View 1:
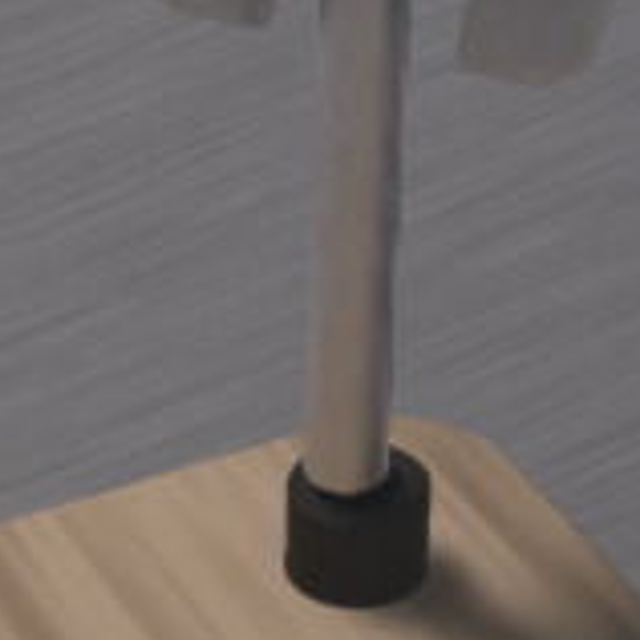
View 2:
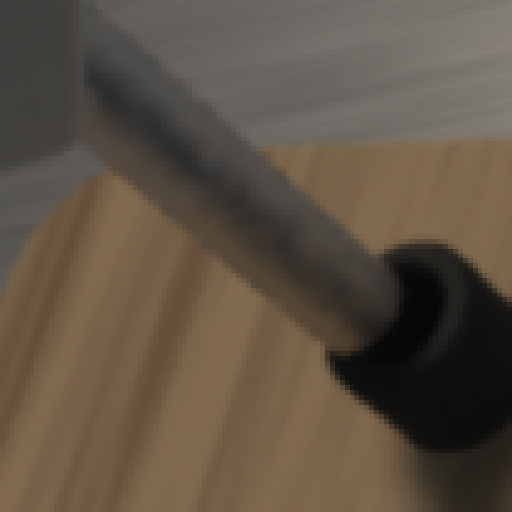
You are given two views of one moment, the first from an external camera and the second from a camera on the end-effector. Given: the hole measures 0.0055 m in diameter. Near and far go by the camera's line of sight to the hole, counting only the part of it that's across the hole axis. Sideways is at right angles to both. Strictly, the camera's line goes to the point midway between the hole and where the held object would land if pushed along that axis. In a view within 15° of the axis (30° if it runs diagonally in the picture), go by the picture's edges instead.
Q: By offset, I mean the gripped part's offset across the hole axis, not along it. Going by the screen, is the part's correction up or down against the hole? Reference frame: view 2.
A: The correction is up on the screen.
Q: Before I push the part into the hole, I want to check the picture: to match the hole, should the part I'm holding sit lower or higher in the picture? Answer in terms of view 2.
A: higher
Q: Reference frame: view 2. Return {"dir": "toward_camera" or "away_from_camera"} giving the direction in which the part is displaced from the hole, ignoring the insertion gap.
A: {"dir": "away_from_camera"}
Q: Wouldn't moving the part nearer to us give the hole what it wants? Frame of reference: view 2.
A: Yes
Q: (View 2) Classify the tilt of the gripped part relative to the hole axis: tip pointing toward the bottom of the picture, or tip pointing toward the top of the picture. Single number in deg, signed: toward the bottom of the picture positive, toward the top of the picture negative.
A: 0.0
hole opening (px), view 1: (359, 478)
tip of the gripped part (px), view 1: (346, 467)
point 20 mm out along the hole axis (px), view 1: (371, 205)
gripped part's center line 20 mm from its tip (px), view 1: (357, 191)
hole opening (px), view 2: (394, 314)
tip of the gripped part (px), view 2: (357, 307)
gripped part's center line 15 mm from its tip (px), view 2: (179, 154)
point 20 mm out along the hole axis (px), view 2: (156, 106)
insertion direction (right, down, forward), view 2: [0.49, 0.42, 0.77]
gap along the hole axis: 2 mm
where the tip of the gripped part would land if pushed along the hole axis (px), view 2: (373, 321)
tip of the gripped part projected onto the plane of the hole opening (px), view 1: (345, 487)
